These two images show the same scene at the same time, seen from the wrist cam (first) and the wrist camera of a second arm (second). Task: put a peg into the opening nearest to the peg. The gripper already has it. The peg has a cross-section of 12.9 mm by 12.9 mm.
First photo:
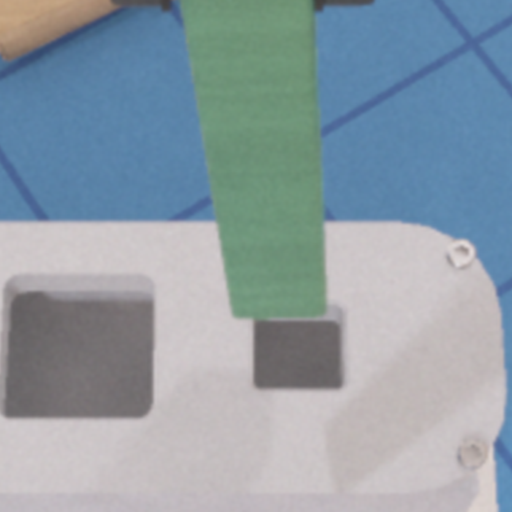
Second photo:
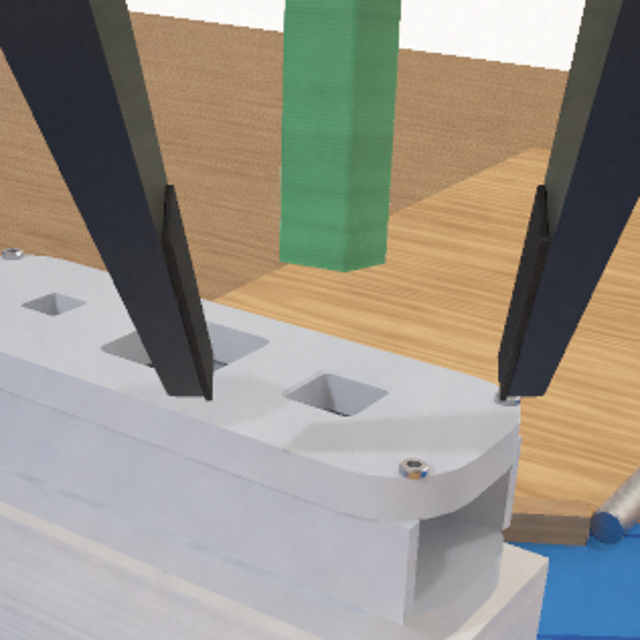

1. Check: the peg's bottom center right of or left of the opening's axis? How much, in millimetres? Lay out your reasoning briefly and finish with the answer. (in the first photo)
Bottom at (278, 276), opening at (298, 345)
Gap along the axis ≈ 20.2 mm
Pushed straight in, it lands at (275, 327)
Its miss has a component of 24.4 px left
Scale that way ≈ 6.81 px/mm
Offset = 24.4 / 6.81 = 3.6 mm
Final answer: left, 3.6 mm
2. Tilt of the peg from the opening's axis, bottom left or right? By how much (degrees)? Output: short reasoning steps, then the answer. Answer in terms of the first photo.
Bottom at (278, 276)
50 mm back along its center line: (255, 42)
If it were straight, that would be at (289, 95)
The difference has a component of 39.0 px left
At about 9.51 px/mm, that's 39.0 / 9.51 = 4.1 mm
Its upper end leans asin(4.1 / 50) = 5° that way, so its bottom points right
Final answer: right, 5 degrees
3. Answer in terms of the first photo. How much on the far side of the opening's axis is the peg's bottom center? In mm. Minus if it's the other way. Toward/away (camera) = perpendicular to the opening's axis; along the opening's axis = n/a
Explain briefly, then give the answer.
The first photo: bottom at (278, 276), opening at (298, 345)
The second photo: bottom at (333, 261), opening at (337, 391)
Let g be the gap along the axis, d the offset away from the first photo's camera, and s the offset to the right in the first photo
s ≈ -3.6 mm
In the first photo it looks 9.0 mm out along the axis: 0.34 g + 0.94 d + 0.02 s = 9.0
In the second photo it looks 20.1 mm out along the axis: 0.91 g + 0.32 d - 0.25 s = 20.1
Solving: g = 20.3 mm, d = 2.3 mm
Final answer: 2.3
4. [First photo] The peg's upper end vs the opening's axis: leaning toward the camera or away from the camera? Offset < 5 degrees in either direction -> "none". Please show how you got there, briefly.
Bottom at (278, 276)
50 mm back along its center line: (255, 42)
If it were straight, that would be at (289, 95)
The difference has a component of 52.8 px away from the camera
At about 8.35 px/mm, that's 52.8 / 8.35 = 6.3 mm
Its upper end leans asin(6.3 / 50) = 7° that way, so its bottom points toward the camera
Final answer: away
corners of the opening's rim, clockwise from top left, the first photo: (253, 302), (343, 302), (345, 388), (253, 388)
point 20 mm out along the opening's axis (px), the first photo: (303, 295)
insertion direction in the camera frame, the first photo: [0.00, 0.36, 0.93]
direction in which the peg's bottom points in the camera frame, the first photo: [0.07, 0.48, 0.87]
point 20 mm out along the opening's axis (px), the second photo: (340, 272)
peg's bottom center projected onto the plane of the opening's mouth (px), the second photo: (329, 381)
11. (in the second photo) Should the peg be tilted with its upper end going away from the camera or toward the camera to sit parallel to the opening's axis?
toward
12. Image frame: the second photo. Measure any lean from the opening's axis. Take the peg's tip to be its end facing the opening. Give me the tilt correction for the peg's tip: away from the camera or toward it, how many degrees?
Away from the camera, 9°
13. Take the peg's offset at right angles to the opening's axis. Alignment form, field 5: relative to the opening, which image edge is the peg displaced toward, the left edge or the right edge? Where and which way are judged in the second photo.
Left edge
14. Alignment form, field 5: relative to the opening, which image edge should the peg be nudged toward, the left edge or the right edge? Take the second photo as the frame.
Right edge
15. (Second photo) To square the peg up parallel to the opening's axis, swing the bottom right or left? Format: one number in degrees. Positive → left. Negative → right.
-1
